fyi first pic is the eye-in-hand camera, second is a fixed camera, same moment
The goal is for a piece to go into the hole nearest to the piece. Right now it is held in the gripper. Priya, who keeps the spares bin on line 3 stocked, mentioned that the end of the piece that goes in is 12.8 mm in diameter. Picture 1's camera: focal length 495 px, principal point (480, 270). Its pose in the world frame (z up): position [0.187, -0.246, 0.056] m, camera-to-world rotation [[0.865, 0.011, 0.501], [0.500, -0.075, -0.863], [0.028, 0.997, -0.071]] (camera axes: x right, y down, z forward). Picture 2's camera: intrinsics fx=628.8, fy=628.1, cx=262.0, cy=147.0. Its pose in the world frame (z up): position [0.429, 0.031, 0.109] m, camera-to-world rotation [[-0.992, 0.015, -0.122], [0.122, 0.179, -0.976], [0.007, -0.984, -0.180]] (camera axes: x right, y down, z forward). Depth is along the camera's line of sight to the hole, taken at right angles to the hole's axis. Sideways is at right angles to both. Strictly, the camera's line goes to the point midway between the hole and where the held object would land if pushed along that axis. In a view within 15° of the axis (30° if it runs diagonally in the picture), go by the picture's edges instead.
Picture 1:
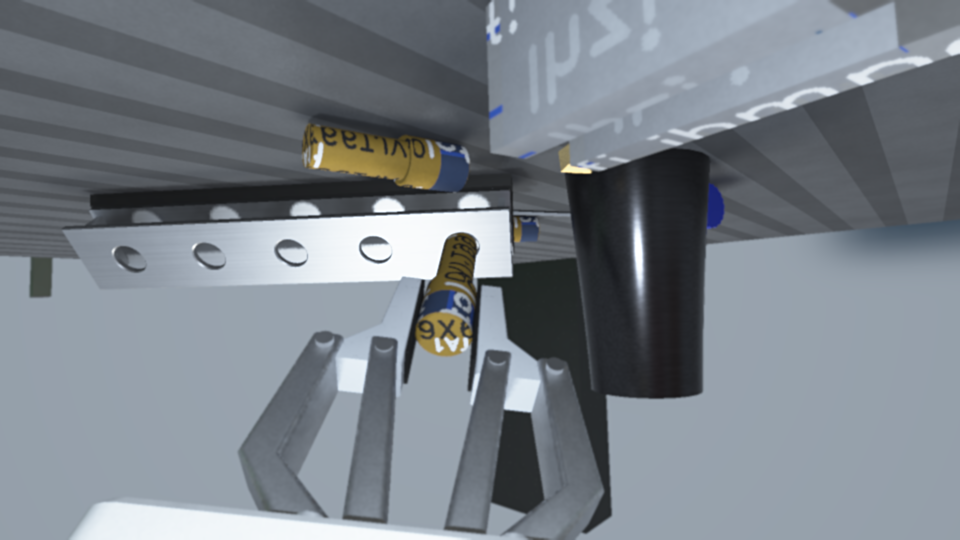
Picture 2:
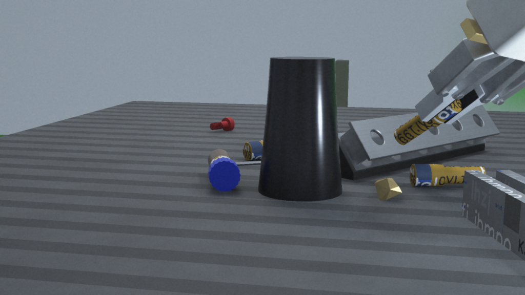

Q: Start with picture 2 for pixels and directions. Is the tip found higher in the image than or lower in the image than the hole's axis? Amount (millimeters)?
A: 10.5 mm lower
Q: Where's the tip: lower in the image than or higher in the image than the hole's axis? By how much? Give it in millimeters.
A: 10.5 mm lower
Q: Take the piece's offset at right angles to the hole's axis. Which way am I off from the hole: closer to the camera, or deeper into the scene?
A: Closer to the camera.
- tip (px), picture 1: (460, 247)
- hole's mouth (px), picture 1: (462, 246)
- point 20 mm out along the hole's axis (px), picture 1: (458, 274)
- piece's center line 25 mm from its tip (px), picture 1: (453, 284)
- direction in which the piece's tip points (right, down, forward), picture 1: [0.06, -0.53, 0.84]
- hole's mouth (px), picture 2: (377, 137)
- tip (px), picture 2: (400, 137)
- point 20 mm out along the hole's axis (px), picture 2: (395, 123)
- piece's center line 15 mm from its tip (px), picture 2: (414, 127)
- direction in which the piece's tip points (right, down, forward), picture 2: [-0.55, 0.47, 0.69]
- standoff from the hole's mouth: 18.9 mm
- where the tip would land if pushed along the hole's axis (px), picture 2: (383, 150)
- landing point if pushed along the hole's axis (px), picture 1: (464, 222)
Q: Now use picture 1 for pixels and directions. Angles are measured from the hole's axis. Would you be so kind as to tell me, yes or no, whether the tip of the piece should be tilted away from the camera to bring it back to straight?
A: No
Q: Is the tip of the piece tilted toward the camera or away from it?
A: away
